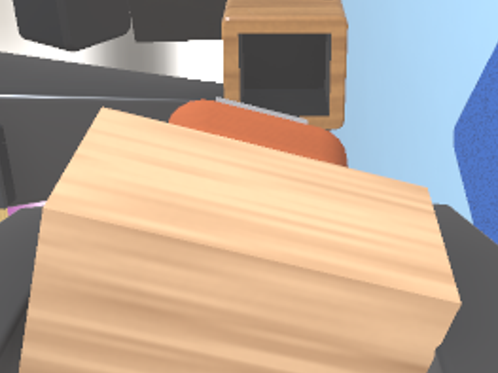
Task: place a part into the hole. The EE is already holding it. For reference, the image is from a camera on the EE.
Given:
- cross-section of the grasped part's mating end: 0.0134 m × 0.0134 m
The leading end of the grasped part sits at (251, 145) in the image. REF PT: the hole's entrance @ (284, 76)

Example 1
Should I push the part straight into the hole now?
No. Twist the part 15° anticlockwise, as seen from its rear end. Shift the part 4.8 mm to the right and 6.6 mm toward the viewer. Then slide it straight in.

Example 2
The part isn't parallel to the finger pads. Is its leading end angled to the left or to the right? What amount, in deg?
right, 2°

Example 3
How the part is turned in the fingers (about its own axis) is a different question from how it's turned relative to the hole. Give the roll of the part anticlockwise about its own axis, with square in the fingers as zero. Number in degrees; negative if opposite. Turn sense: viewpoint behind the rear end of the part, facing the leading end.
-15

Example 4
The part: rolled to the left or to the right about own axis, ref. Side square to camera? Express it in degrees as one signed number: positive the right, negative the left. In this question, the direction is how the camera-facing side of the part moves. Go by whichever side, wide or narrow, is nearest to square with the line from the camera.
7
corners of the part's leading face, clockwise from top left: (218, 97), (304, 119), (281, 190), (199, 170)
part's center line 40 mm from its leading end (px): (221, 359)
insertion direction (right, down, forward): [-0.02, -0.40, 0.92]
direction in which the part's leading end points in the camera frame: [0.01, -0.43, 0.90]
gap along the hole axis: 11.1 mm
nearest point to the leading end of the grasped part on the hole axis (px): (285, 106)
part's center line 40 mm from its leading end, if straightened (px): (235, 350)
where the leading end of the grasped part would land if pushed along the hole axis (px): (253, 112)
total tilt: 2°
